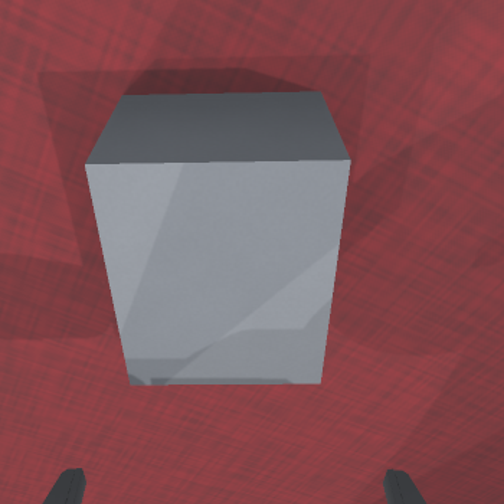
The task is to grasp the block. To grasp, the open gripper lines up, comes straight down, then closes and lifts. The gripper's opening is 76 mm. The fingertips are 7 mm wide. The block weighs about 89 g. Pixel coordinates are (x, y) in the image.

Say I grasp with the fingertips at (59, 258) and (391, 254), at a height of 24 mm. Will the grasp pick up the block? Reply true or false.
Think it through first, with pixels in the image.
Way in: clear.
The fingers overlap it by 13 mm from their tips.
Width at the pads: 45 mm
Once gripped, the pads press on it head-on.
Weight: about 89 g
Center of mass: (223, 242), 2 mm horizontally from the middle of where it's gripped
The pads can hold that.
Answer: true
